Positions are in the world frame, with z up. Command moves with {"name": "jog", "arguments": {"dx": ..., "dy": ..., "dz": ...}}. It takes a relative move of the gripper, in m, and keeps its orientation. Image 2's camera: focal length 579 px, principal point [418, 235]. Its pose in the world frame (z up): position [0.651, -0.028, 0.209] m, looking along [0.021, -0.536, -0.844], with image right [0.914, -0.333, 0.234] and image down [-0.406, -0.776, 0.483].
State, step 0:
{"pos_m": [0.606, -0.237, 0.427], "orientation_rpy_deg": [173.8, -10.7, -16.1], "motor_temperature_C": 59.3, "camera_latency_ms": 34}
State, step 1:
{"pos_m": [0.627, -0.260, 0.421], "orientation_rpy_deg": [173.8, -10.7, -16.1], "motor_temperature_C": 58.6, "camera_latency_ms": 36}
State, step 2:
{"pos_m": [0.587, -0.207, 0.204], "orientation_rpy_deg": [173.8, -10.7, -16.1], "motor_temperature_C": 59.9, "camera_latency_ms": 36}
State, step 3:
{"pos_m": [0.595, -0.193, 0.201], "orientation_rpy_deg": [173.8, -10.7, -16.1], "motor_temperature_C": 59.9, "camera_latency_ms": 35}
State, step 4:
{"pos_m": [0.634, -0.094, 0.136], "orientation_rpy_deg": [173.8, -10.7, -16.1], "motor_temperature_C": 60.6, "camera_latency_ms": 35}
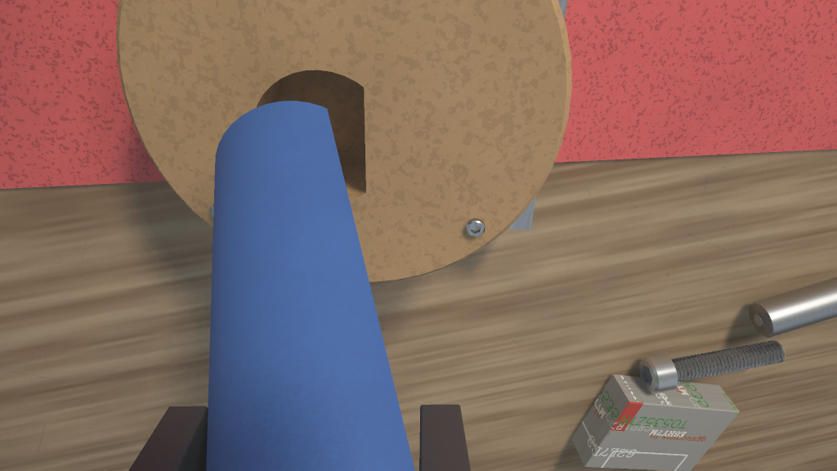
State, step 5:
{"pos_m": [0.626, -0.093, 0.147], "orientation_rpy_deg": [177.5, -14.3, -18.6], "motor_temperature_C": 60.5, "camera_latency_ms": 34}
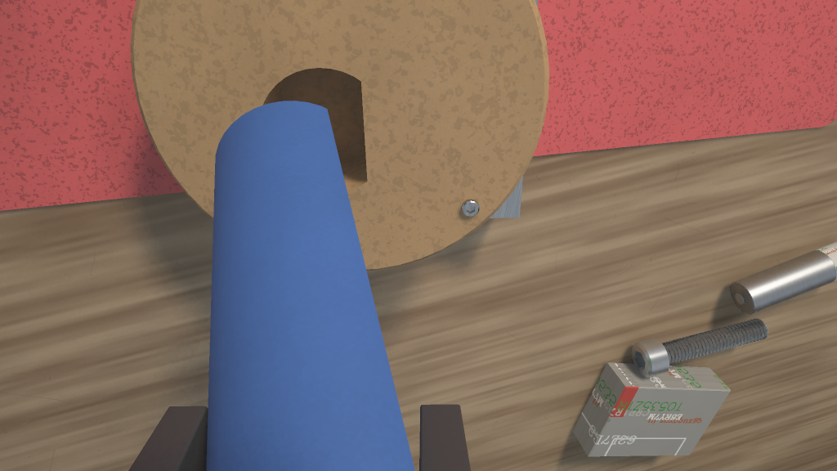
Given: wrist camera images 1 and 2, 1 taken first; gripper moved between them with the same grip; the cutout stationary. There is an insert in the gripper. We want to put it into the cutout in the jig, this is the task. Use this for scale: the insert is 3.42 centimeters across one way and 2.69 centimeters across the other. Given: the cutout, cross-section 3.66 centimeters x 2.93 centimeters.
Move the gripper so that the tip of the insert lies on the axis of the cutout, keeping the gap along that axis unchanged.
{"name": "jog", "arguments": {"dx": 0.003, "dy": -0.004, "dz": 0.001}}
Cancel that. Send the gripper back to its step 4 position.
{"name": "jog", "arguments": {"dx": 0.008, "dy": -0.001, "dz": -0.011}}
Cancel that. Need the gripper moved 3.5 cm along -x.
{"name": "jog", "arguments": {"dx": -0.035, "dy": 0.000, "dz": 0.000}}
